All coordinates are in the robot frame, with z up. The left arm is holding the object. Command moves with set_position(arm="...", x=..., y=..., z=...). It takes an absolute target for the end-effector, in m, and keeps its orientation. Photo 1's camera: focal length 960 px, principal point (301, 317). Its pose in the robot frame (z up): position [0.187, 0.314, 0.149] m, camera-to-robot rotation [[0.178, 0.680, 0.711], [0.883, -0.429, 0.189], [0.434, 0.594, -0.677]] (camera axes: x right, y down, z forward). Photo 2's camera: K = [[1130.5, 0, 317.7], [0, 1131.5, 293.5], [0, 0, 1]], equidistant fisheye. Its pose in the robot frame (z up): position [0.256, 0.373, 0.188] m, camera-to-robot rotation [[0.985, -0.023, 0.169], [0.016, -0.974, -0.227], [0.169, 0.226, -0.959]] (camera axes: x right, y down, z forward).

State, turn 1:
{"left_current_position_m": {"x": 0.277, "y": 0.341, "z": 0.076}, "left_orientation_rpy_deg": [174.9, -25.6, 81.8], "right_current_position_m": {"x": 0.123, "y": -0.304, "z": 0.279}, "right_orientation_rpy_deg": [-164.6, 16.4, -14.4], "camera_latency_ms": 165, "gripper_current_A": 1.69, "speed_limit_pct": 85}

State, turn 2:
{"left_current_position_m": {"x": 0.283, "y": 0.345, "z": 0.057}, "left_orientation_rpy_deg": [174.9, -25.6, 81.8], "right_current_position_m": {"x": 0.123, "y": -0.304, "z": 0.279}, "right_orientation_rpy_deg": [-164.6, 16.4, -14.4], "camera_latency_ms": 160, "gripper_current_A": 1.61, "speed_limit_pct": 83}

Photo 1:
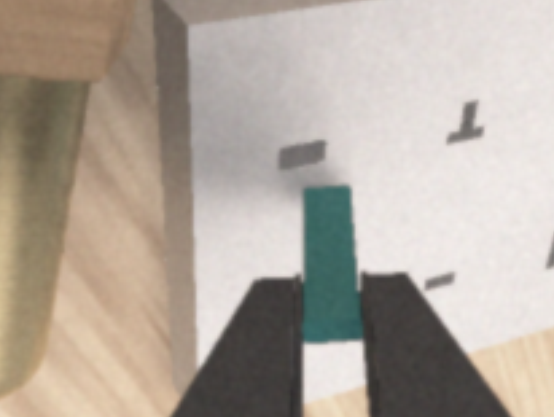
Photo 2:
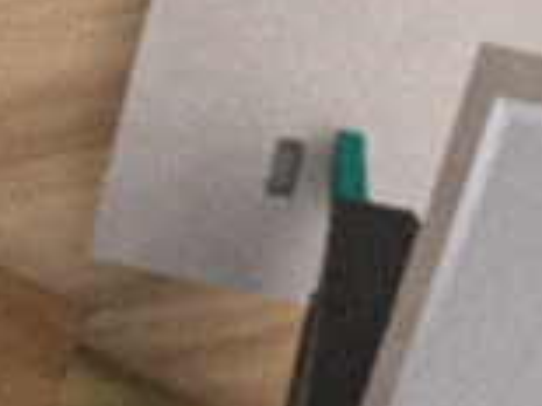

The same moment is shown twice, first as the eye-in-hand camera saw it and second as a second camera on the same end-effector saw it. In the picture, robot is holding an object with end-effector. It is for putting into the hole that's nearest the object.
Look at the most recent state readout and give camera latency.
160 ms
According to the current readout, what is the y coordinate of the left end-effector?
0.345 m
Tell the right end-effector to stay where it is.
set_position(arm="right", x=0.123, y=-0.304, z=0.279)
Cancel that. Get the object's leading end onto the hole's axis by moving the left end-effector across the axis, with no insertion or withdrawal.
set_position(arm="left", x=0.275, y=0.343, z=0.057)
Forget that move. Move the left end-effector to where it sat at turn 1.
set_position(arm="left", x=0.277, y=0.341, z=0.076)
